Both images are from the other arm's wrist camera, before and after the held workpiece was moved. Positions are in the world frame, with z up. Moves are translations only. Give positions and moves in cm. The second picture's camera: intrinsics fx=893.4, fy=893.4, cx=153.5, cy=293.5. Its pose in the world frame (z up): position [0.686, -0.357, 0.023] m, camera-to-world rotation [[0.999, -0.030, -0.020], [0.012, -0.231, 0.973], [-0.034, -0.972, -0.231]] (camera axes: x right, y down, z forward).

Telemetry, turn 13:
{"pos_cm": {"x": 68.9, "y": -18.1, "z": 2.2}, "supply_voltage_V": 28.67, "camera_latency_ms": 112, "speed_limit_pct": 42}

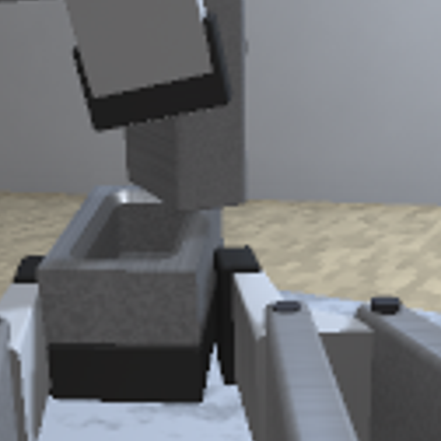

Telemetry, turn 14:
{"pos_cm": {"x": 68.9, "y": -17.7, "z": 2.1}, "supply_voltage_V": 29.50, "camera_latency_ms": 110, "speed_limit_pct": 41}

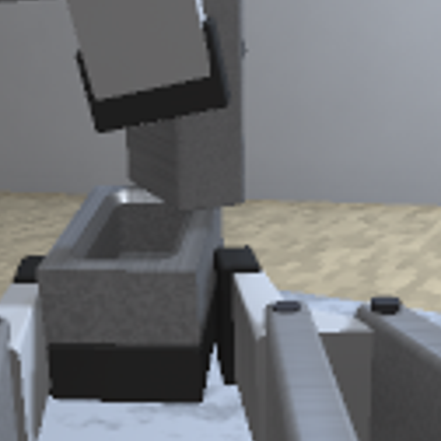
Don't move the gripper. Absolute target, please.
{"x": 68.9, "y": -17.7, "z": 2.1}
